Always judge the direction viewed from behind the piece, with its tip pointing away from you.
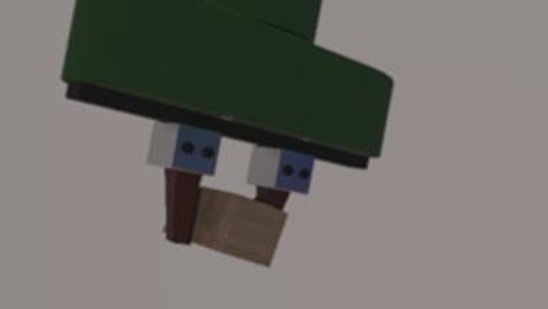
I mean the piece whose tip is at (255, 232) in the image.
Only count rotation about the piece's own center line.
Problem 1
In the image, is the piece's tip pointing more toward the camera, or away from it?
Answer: Toward

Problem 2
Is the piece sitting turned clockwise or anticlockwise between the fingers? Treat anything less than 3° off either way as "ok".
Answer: Anticlockwise
